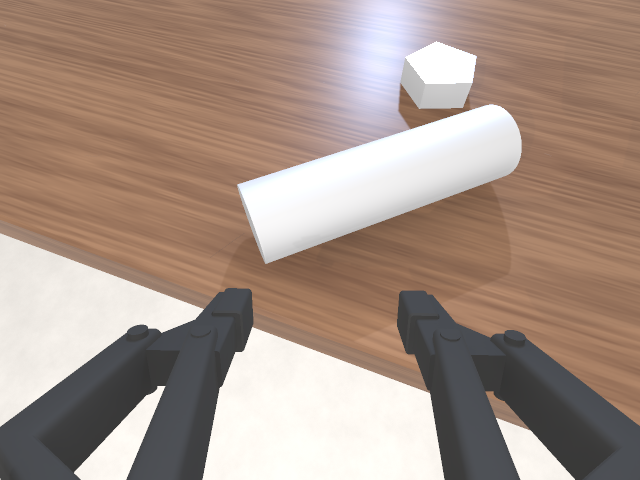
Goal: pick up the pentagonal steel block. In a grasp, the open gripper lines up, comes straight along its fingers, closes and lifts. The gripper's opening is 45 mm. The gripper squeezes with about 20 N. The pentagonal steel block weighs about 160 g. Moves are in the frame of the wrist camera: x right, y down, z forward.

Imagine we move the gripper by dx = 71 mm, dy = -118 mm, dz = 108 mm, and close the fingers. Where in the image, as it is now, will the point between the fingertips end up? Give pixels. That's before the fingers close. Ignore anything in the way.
[441, 78]

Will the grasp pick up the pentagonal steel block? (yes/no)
yes
